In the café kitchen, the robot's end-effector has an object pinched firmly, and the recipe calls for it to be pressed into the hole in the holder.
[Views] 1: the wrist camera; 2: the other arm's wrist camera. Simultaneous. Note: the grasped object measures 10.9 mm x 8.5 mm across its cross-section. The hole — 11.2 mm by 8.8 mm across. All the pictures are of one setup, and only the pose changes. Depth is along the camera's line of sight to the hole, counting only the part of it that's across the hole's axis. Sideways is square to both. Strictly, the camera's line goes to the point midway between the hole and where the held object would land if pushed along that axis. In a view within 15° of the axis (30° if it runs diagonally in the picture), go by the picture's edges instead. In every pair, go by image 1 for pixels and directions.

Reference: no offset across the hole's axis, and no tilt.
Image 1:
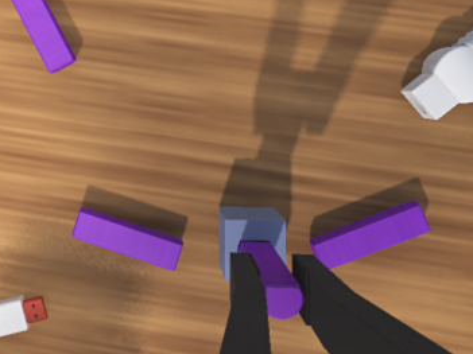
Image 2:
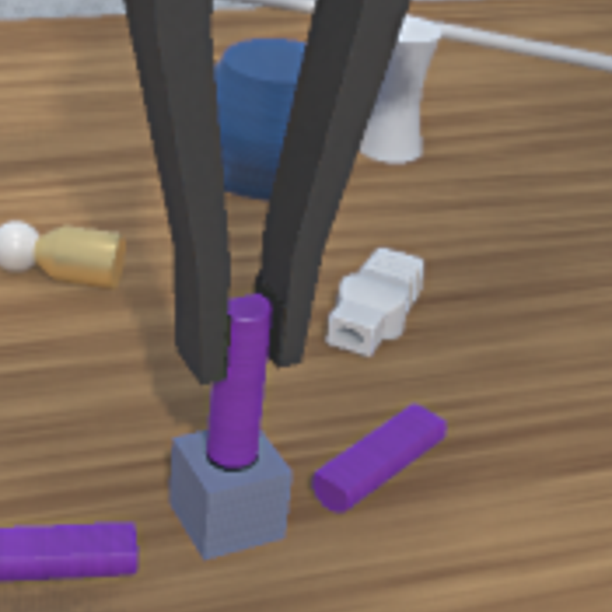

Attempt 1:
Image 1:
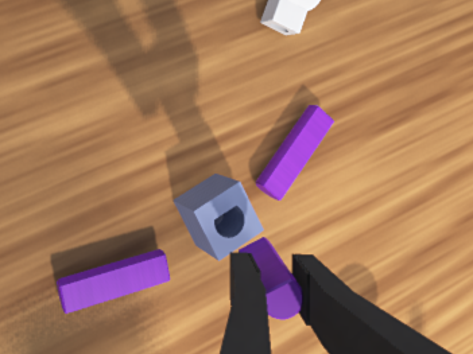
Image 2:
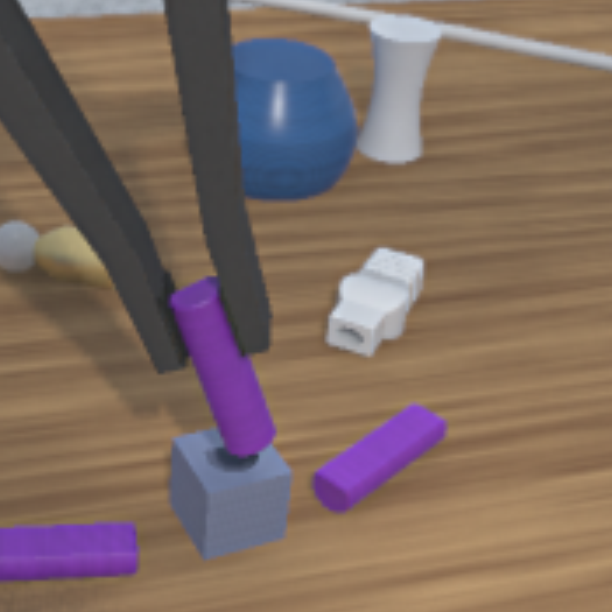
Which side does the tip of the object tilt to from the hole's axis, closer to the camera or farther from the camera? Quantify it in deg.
farther, 18°
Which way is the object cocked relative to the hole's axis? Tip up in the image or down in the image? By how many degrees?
up, 10°

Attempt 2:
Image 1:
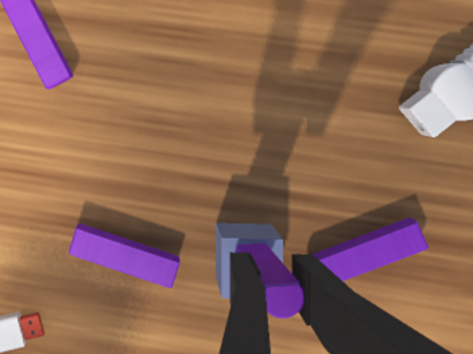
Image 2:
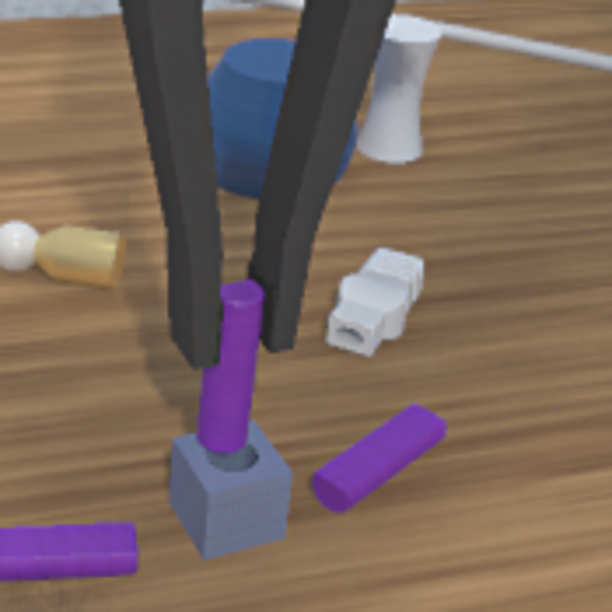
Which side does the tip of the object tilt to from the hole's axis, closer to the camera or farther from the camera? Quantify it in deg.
0°
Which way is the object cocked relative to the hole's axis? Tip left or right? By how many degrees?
left, 3°

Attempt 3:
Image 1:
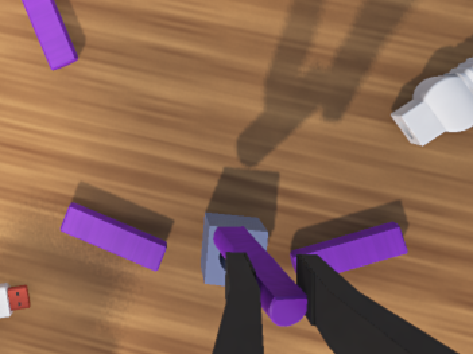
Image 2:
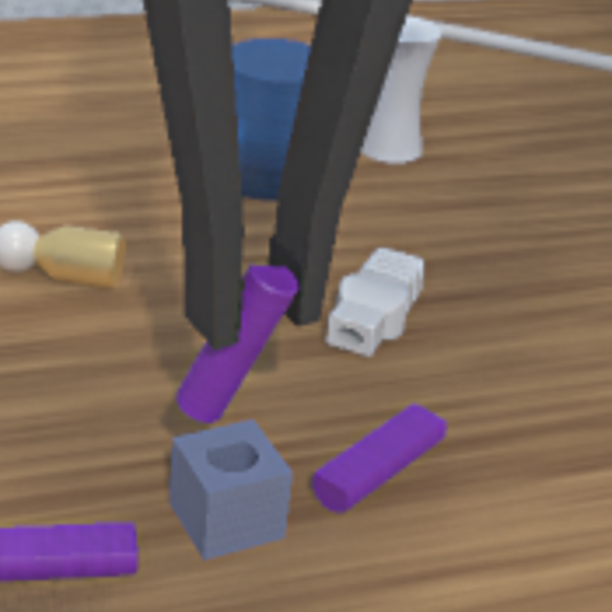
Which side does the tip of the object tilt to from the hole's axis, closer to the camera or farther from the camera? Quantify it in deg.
closer, 19°
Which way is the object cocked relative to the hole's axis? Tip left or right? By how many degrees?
left, 10°

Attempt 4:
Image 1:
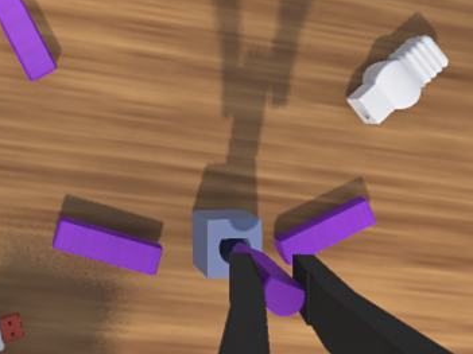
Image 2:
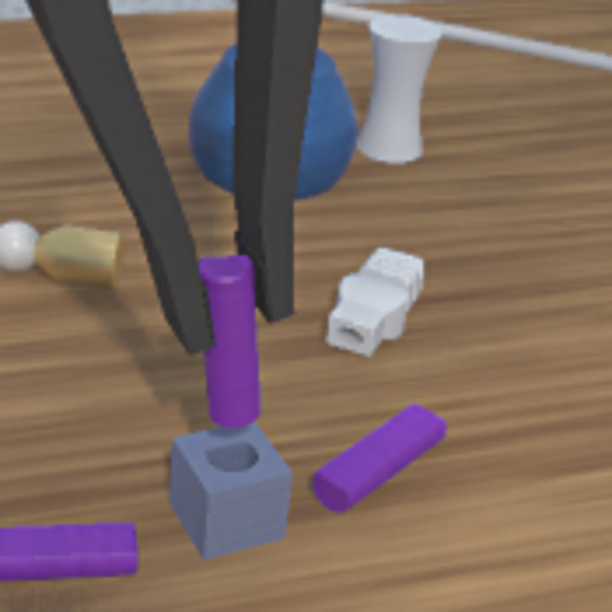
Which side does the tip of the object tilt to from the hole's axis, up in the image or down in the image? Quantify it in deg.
0°
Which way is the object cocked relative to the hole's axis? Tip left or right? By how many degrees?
right, 8°
